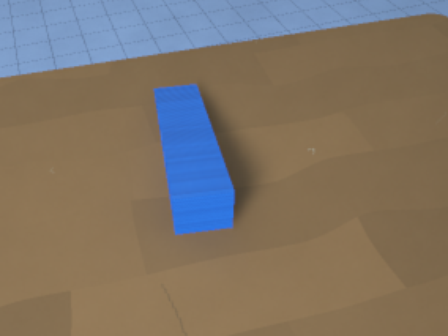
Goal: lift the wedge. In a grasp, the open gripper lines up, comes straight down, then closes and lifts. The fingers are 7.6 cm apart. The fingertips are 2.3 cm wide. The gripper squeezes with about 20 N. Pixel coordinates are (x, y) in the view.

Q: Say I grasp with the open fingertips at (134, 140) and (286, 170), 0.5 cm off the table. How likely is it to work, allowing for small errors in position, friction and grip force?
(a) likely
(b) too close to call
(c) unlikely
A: a
